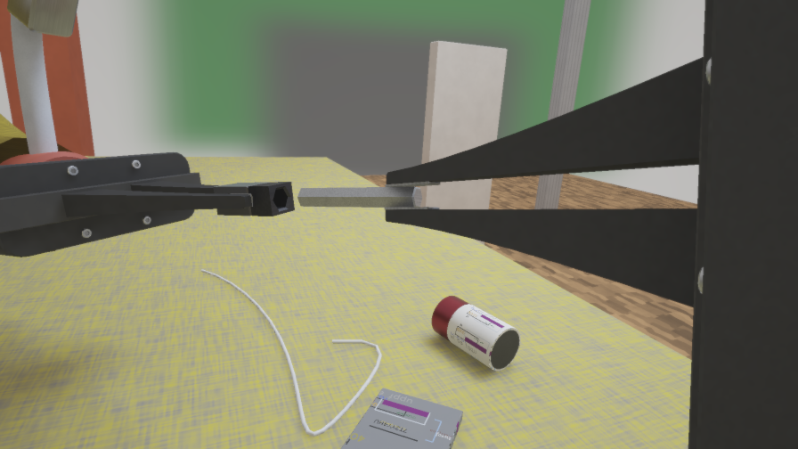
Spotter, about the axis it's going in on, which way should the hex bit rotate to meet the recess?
Counterclockwise
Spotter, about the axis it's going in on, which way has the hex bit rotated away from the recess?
Clockwise
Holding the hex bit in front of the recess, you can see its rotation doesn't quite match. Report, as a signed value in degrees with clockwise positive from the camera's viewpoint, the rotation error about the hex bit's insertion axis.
+12 degrees
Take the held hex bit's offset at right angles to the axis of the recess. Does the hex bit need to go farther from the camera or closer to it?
Closer to the camera, by 3 mm.
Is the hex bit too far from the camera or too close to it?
Too far from the camera, by 3 mm.
